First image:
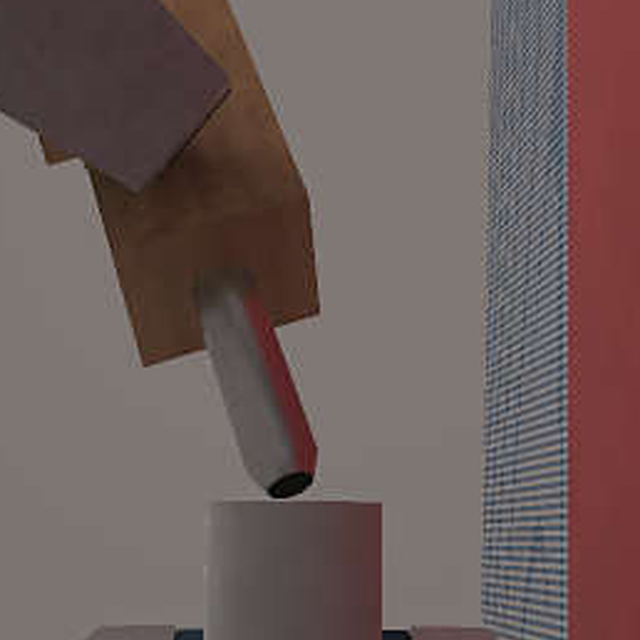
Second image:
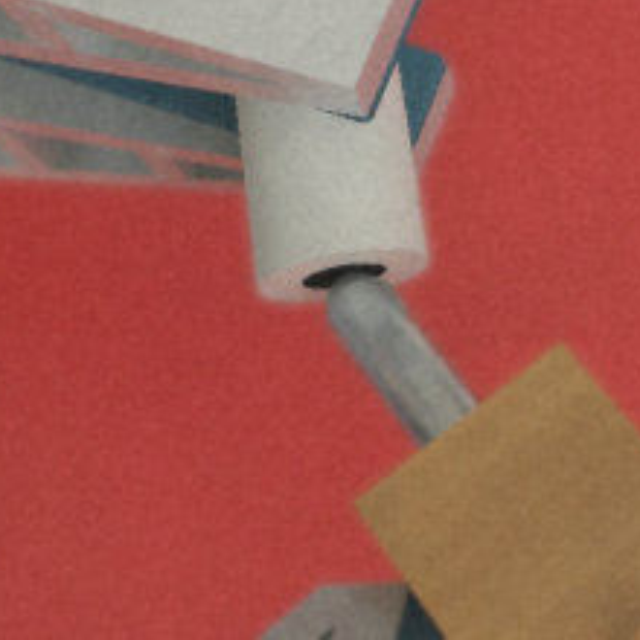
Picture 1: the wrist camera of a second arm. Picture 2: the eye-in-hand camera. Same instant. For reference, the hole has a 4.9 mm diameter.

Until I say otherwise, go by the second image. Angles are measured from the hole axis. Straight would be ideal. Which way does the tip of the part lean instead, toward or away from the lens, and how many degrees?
Away from the lens, 23°
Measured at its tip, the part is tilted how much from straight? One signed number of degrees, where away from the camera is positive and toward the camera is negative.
+23°
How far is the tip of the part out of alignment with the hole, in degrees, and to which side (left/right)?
24 degrees, left
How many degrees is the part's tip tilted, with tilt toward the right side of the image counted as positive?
-24°
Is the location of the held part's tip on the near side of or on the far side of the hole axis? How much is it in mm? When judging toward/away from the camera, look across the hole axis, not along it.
near side, 0.2 mm
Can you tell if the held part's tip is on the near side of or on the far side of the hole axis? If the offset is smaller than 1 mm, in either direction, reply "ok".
ok
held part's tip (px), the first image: (290, 485)
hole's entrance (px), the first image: (294, 501)
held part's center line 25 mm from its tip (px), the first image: (182, 167)
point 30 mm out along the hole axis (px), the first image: (299, 0)
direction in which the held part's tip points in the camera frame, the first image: [0.31, 0.70, -0.64]
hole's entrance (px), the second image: (344, 276)
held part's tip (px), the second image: (346, 290)
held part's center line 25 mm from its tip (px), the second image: (603, 624)
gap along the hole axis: 0.9 mm
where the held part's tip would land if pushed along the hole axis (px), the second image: (344, 275)
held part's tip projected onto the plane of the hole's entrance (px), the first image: (290, 501)
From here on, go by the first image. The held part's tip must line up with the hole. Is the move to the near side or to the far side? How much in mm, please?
0.0 mm
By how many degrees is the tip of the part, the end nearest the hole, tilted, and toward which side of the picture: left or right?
18° to the right
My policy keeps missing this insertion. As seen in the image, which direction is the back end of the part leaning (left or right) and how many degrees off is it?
Left, 18 degrees
